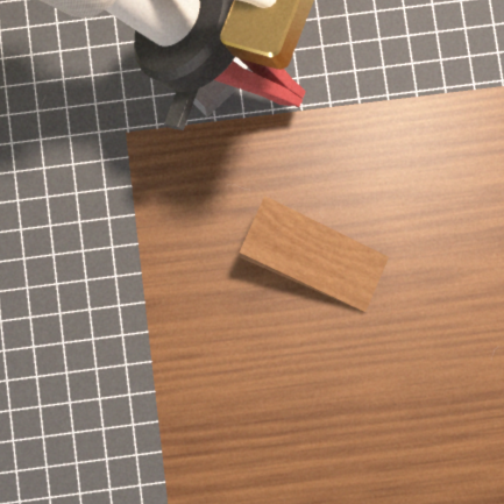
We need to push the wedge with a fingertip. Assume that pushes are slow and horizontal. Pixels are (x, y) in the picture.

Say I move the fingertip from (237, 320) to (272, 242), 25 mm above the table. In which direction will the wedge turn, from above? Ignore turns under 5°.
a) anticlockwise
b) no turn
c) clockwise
c
